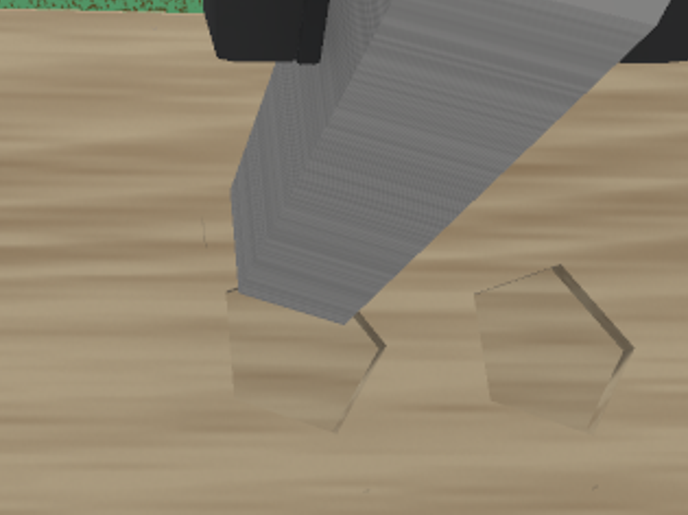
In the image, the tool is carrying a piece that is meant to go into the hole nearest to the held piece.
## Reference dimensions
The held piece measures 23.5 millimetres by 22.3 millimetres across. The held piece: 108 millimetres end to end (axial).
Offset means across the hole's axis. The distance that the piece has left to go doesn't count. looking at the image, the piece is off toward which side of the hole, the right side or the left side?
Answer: the left side
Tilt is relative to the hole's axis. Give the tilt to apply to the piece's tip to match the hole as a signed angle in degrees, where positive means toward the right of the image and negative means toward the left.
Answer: -8°
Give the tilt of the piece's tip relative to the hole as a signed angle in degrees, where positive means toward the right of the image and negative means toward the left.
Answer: +8°
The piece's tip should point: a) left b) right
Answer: a
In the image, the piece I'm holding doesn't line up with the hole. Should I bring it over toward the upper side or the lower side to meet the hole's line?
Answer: lower
